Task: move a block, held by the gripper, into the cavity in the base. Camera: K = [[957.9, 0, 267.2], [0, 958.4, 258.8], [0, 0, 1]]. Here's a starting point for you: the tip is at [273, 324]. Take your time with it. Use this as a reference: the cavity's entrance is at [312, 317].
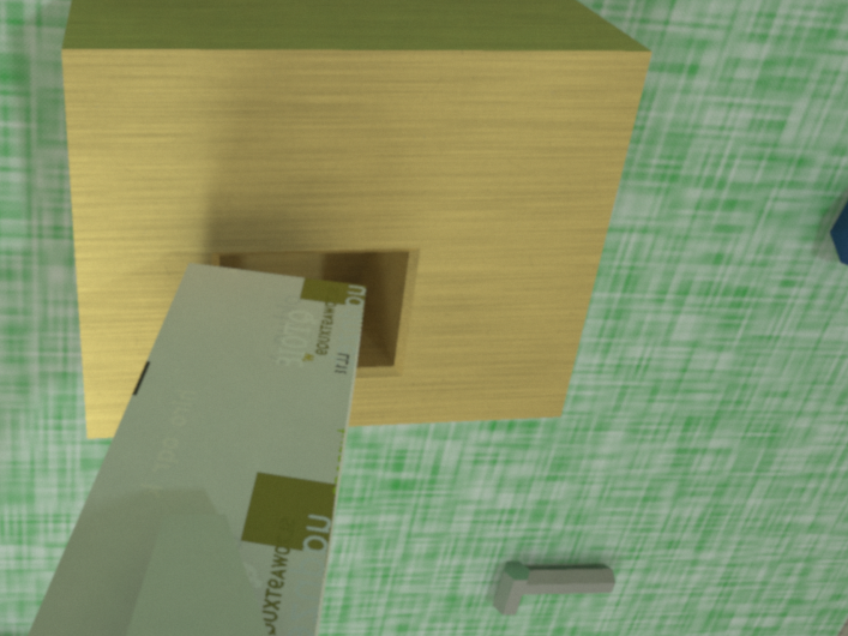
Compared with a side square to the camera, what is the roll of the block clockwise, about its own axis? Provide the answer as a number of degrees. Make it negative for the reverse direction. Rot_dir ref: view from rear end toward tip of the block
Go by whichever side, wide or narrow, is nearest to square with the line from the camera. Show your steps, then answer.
Across its tip, its midline runs from [189, 312] to [360, 336]
Square to the camera, that would run from [190, 301] to [357, 347]
So it's rolled about 10° anticlockwise
Answer: -10

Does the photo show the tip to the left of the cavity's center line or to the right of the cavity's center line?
Left

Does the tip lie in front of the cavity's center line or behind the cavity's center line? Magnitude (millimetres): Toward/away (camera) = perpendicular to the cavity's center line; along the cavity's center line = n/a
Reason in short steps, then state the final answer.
Tip at [273, 324], cavity at [312, 317]
Gap along the axis ≈ 12.0 mm
Pushed straight in, it lands at [265, 289]
Its miss has a component of 39.0 px toward the viewer
Scale that way ≈ 4.27 px/mm
Offset = 39.0 / 4.27 = 9.1 mm
Answer: 9.1 mm in front

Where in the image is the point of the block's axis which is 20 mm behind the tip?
[254, 396]

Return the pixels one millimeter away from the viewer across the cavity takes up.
4.2

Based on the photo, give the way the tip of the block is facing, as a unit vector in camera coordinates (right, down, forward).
[0.17, -0.54, 0.82]

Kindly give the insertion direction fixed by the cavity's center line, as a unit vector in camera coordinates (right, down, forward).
[-0.12, -0.50, 0.86]

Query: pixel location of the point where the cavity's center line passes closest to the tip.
[322, 353]
